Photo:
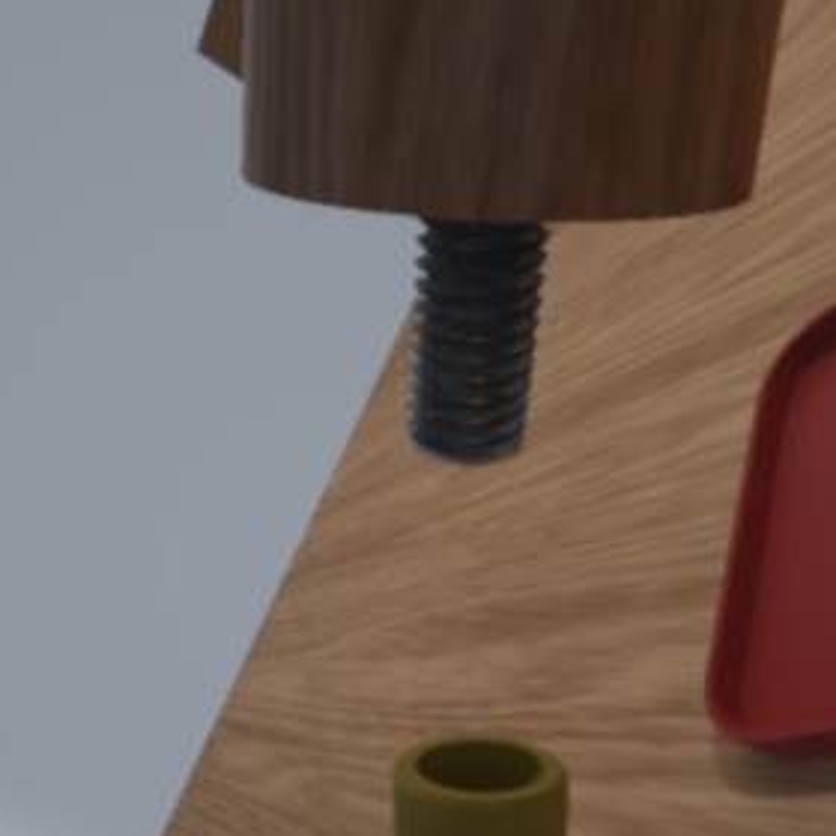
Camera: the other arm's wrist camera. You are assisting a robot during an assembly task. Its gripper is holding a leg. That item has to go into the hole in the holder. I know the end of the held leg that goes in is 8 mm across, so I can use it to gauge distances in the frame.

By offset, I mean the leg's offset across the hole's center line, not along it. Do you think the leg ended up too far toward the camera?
No
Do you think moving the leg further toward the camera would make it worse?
No
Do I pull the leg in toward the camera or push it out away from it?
Pull it in toward the camera, 3.2 mm.
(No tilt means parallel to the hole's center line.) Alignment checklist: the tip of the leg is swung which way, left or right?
left
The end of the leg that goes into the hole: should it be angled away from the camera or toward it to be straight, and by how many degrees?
Toward the camera, 17°
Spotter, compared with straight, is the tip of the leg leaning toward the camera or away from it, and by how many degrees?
Away from the camera, 17°
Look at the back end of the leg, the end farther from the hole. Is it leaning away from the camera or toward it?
Toward it
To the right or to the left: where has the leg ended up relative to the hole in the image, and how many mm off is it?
To the left, 0.9 mm
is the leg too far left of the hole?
yes
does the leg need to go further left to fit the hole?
no
